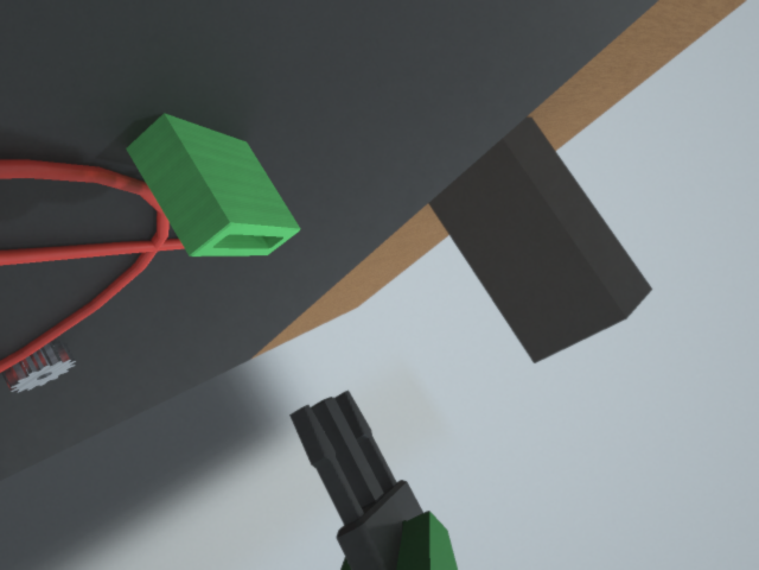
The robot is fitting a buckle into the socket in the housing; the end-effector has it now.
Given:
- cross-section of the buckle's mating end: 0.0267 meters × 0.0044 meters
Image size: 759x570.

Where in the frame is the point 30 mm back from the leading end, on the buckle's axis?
(382, 520)
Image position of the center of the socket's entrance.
(251, 242)
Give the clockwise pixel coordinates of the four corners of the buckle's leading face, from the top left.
(288, 415), (303, 406), (349, 389), (335, 397)
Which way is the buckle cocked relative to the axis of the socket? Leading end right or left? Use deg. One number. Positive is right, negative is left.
4
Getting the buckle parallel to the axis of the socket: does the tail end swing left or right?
Right
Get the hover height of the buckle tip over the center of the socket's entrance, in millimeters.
43.9 mm
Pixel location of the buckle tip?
(321, 401)
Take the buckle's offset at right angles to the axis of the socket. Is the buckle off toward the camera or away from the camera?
toward the camera
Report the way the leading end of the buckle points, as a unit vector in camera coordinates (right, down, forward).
[-0.48, -0.85, 0.21]
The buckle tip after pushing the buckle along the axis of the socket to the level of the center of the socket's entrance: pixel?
(229, 247)
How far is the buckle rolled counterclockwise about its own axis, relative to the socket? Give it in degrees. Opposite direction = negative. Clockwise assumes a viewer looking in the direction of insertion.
0
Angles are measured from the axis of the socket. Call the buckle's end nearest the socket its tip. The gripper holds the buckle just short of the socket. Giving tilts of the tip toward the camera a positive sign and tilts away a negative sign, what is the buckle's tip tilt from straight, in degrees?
-4°
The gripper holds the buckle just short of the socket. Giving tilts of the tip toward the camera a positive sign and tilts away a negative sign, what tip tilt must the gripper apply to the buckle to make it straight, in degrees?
+4°
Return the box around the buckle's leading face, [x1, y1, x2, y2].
[288, 389, 349, 415]
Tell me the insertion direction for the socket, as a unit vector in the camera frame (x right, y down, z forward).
[-0.53, -0.84, 0.12]
